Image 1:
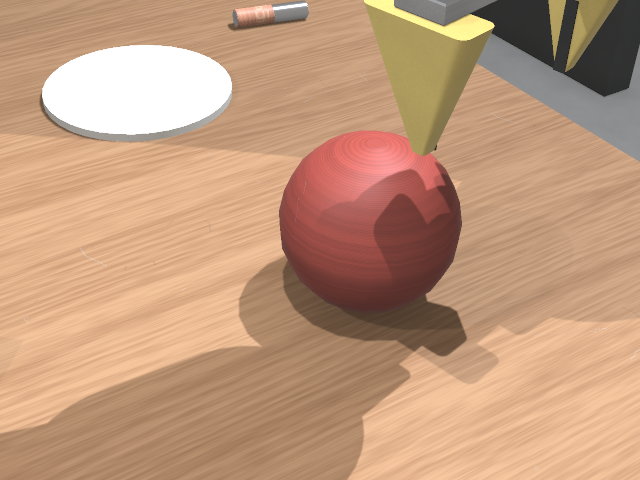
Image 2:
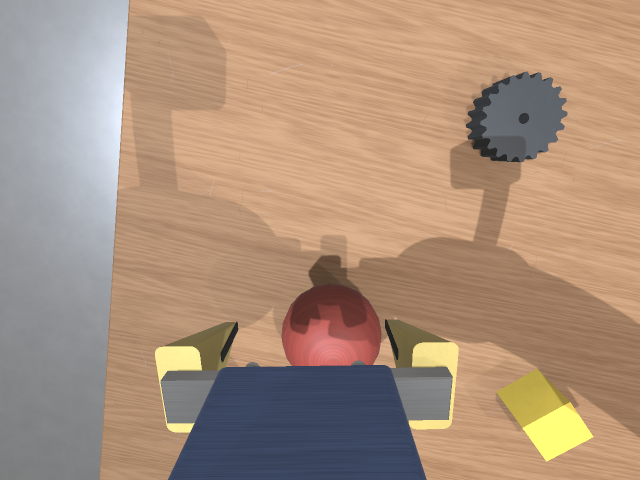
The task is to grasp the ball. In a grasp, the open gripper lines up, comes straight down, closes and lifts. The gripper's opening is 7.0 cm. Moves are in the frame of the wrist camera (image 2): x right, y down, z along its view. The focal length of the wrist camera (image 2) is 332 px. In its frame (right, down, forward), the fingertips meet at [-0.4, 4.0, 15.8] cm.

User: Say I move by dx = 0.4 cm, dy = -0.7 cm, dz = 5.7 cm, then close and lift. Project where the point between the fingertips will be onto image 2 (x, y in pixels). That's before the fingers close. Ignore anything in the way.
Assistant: [320, 290]

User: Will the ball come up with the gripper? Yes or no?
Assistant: No
